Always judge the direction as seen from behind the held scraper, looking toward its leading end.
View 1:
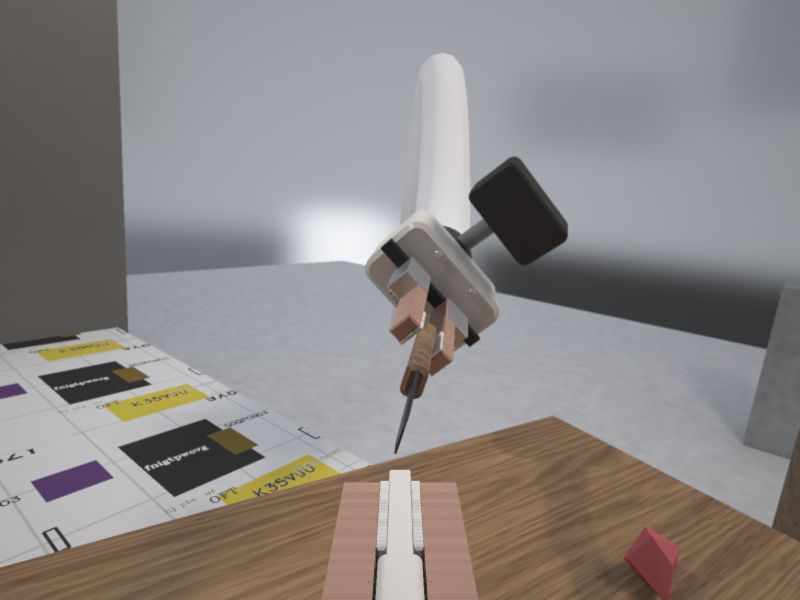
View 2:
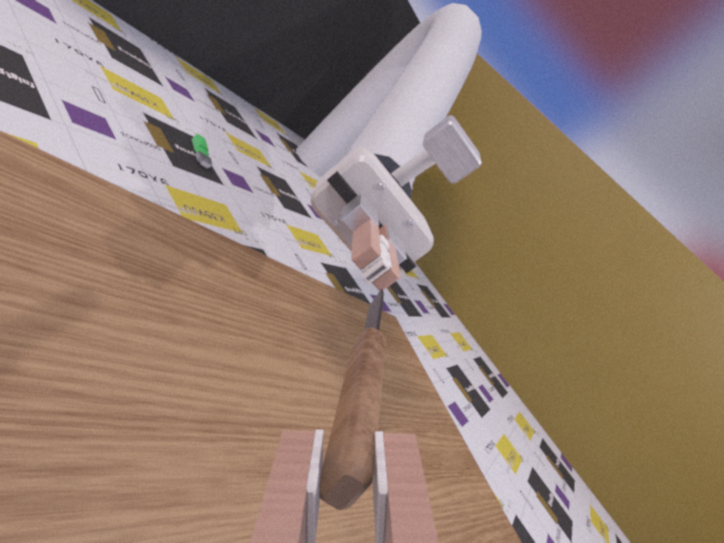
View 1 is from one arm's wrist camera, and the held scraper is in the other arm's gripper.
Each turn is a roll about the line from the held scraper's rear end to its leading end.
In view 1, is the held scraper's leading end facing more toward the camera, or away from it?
toward
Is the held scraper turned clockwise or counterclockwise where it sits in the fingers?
clockwise
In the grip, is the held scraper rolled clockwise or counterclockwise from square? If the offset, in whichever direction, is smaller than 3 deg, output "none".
clockwise
